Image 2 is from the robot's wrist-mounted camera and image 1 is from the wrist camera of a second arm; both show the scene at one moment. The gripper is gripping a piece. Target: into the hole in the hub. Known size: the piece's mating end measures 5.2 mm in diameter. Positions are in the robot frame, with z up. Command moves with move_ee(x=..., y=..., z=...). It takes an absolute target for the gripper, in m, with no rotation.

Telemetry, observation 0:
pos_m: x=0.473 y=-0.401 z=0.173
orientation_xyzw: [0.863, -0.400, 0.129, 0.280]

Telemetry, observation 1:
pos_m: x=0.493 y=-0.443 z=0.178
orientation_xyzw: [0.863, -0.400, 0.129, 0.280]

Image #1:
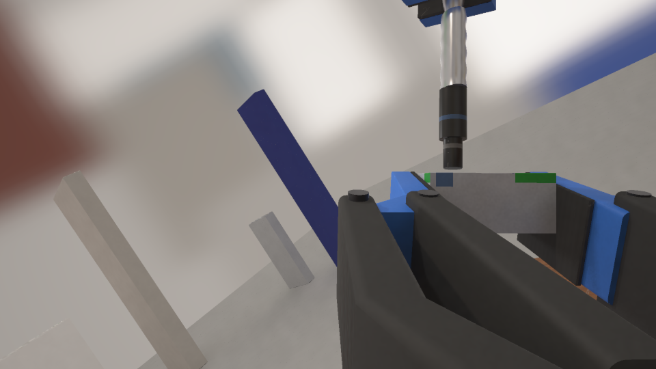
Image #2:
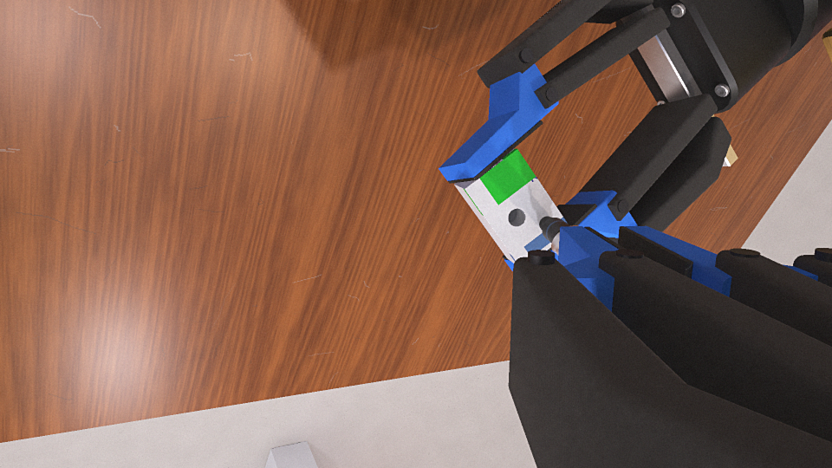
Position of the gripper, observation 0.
x=0.473 y=-0.401 z=0.173
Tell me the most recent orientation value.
[0.863, -0.400, 0.129, 0.280]
